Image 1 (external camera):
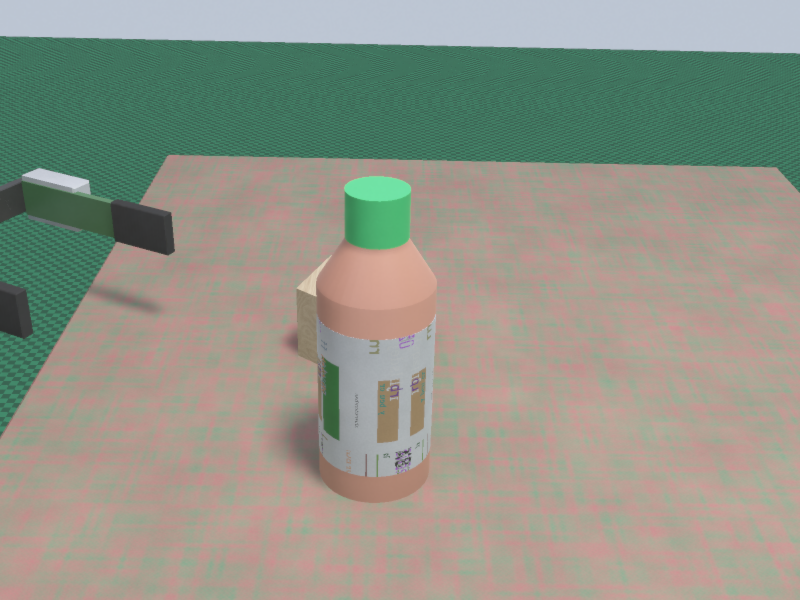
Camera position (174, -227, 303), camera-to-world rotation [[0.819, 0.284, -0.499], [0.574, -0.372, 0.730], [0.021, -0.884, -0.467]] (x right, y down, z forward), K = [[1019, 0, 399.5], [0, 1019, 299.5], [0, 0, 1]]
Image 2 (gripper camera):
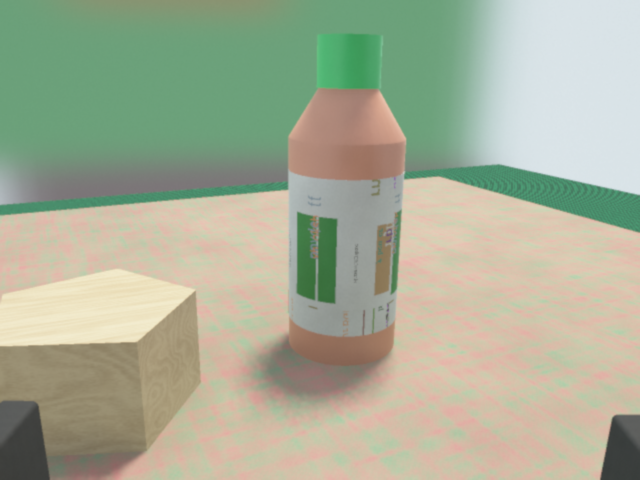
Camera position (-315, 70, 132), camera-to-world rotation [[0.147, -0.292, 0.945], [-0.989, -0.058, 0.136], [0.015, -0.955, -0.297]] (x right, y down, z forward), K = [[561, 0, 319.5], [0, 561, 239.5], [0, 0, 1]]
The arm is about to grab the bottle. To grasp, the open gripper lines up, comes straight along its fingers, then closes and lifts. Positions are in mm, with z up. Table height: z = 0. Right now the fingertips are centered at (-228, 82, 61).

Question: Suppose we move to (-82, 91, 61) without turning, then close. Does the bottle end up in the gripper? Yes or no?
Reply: No
